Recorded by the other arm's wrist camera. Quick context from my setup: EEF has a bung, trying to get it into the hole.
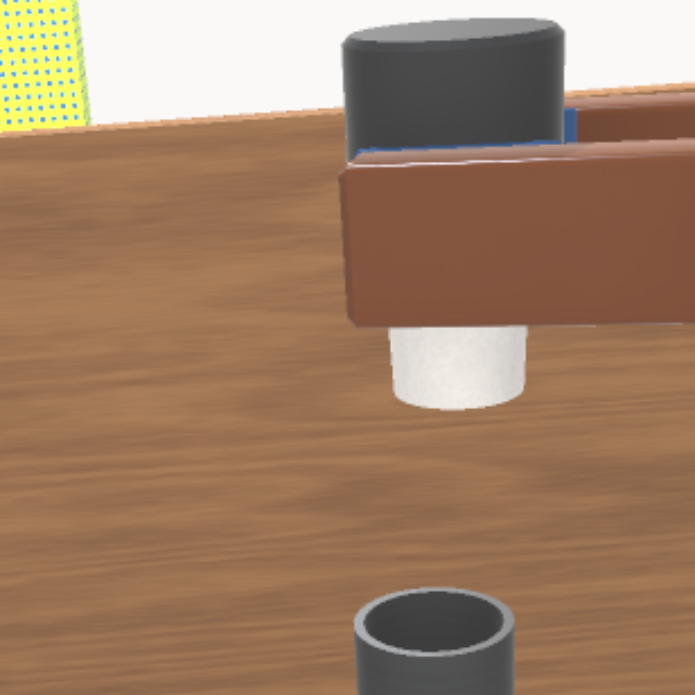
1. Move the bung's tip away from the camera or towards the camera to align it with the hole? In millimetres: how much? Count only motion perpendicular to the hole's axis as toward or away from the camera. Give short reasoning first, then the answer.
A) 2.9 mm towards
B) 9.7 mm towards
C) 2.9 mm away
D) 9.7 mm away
Lower end at [458, 388], hole at [433, 620]
Gap along the axis ≈ 33.7 mm
Pushed straight in, it lands at [462, 611]
Its miss has a component of 8.6 px away from the camera
Scale that way ≈ 2.94 px/mm
Offset = 8.6 / 2.94 = 2.9 mm
So: A

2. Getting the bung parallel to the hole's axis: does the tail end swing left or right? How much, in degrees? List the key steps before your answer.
Lower end at [458, 388]
30 mm back along its center line: [454, 163]
If it were straight, that would be at [455, 163]
The difference has a component of 0.6 px left
At about 7.83 px/mm, that's 0.6 / 7.83 = 0.1 mm
Its tail end leans asin(0.1 / 30) = 0° that way
So: 0°

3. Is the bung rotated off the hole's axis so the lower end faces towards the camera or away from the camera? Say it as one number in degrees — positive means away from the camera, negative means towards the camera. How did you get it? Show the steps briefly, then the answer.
Lower end at [458, 388]
30 mm back along its center line: [454, 163]
If it were straight, that would be at [455, 163]
The difference has a component of 0.4 px towards the camera
At about 1.28 px/mm, that's 0.4 / 1.28 = 0.3 mm
Its tail end leans asin(0.3 / 30) = 1° that way, so its lower end points away from the camera
So: +1
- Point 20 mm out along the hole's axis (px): [430, 490]
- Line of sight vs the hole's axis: 64°
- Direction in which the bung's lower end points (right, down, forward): [0.06, 0.90, 0.44]
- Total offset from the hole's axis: 5.1 mm
